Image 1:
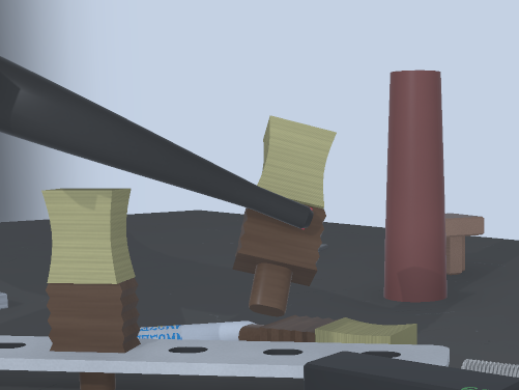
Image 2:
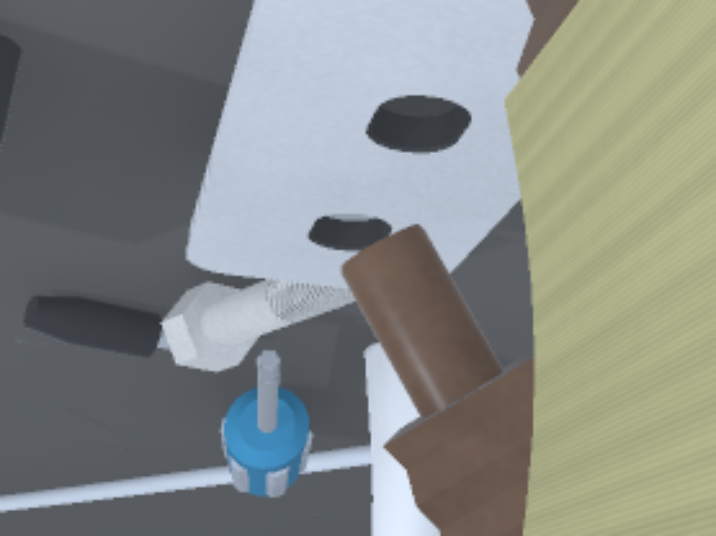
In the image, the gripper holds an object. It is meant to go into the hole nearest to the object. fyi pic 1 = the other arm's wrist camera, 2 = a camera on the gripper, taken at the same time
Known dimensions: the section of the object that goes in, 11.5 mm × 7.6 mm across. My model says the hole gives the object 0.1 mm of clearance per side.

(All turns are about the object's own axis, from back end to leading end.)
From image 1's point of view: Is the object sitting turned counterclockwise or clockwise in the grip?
counterclockwise
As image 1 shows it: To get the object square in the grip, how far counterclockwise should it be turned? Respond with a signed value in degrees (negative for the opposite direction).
-7
